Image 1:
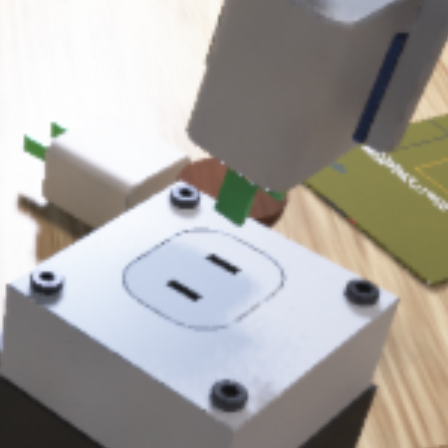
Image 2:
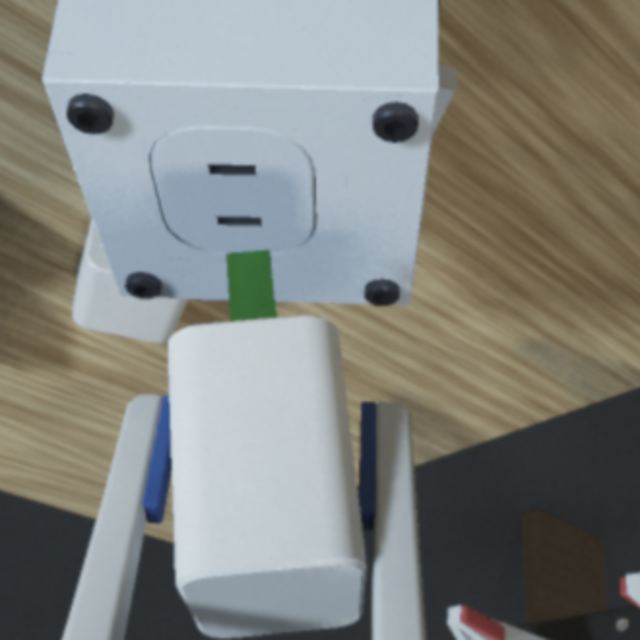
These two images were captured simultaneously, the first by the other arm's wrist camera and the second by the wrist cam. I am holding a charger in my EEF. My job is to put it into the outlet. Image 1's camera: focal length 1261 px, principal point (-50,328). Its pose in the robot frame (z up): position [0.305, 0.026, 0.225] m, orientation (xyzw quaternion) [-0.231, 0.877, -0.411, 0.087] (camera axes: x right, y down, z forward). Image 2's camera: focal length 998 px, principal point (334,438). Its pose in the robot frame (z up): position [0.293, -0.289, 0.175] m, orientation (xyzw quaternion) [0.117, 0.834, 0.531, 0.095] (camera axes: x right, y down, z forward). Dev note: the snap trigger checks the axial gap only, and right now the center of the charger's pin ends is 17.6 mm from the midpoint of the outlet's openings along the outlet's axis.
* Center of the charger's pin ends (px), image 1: (248,205)
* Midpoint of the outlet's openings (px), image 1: (203,276)
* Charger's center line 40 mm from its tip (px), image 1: (319,21)
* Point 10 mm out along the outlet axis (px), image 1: (212,235)
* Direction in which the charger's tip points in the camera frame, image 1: [-0.13, 0.69, 0.71]
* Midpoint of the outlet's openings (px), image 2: (235,196)
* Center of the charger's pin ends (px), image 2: (251,277)
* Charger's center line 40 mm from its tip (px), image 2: (271,533)
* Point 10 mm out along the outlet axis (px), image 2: (231,248)
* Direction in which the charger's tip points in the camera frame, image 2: [-0.10, -0.90, 0.41]
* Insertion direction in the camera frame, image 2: [0.03, -0.91, 0.42]
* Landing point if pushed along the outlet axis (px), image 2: (259,182)
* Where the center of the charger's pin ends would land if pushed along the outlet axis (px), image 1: (231,279)

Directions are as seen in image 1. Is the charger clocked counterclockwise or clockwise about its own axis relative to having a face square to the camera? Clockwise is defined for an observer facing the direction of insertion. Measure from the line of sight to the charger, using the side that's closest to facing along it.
Clockwise

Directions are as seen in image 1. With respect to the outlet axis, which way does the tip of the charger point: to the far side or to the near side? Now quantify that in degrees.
Far side, 4°
